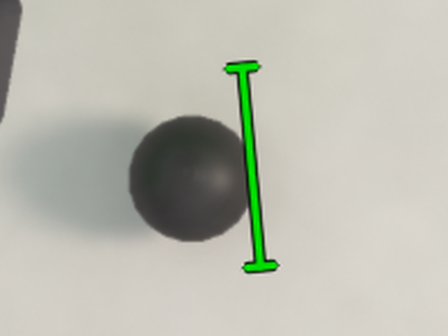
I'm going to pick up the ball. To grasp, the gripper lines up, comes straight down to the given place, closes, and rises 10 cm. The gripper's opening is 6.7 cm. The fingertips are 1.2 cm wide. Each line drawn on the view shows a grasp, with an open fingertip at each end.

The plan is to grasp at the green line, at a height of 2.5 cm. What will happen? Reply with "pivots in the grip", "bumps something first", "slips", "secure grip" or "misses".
slips
